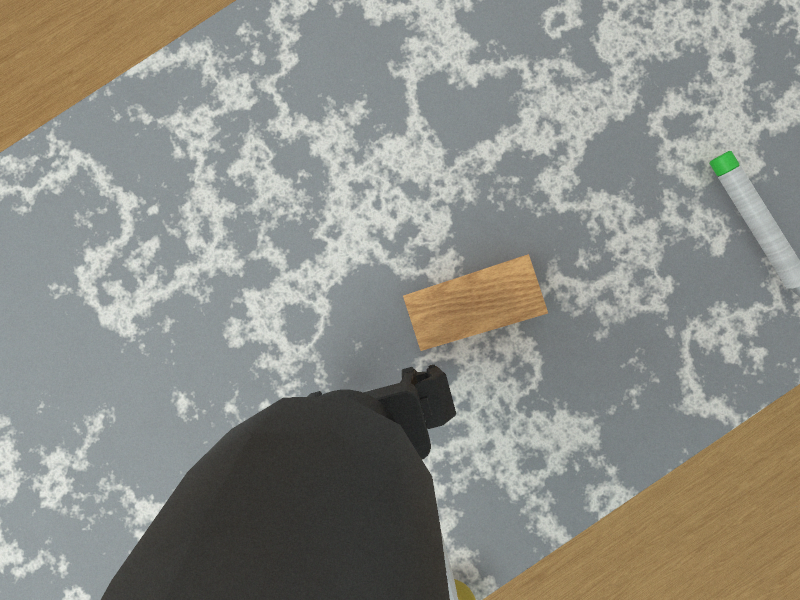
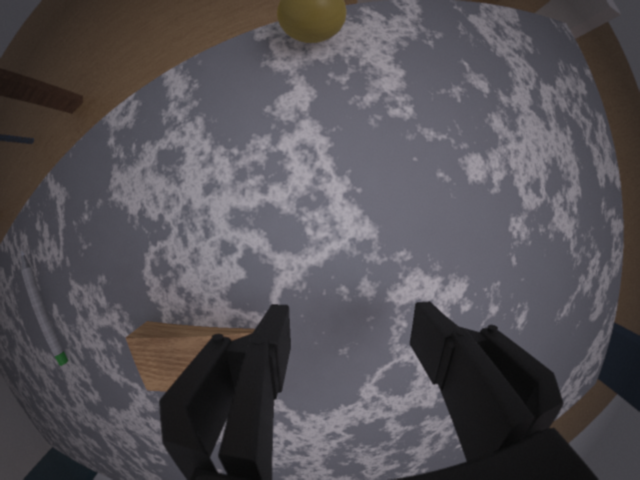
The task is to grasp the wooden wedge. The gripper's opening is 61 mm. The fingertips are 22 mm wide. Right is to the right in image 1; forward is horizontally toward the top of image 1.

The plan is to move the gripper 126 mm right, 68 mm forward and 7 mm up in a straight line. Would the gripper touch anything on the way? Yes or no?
No
